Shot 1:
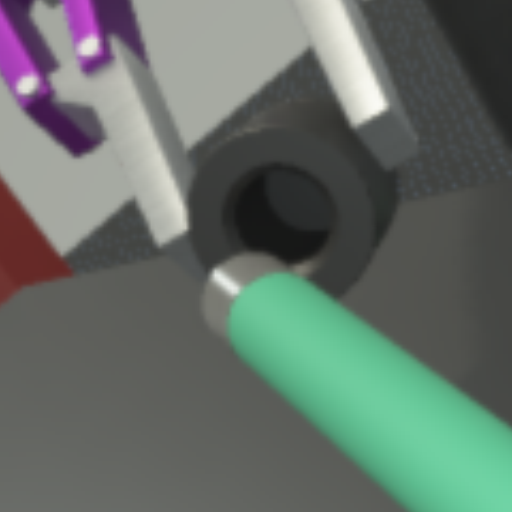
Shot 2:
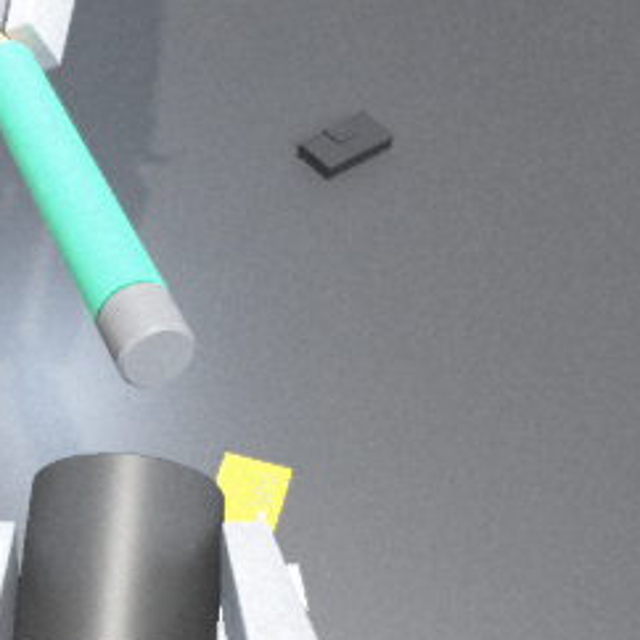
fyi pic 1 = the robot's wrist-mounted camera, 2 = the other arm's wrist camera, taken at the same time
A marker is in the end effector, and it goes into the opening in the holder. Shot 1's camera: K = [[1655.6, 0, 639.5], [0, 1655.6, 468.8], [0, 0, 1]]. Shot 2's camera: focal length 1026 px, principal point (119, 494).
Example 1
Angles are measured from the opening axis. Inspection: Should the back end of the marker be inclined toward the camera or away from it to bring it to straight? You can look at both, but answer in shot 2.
The back end should be inclined 18° toward the camera.

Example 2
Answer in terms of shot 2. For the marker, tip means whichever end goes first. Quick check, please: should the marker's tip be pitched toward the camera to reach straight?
No

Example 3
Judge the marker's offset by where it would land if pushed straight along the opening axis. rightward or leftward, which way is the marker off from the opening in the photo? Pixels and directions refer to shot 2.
rightward

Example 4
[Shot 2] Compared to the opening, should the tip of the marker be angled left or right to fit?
Left.

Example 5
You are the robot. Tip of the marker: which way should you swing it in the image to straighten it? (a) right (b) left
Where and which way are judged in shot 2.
b

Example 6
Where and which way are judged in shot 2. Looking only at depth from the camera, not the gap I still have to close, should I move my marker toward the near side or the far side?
Toward the near side.
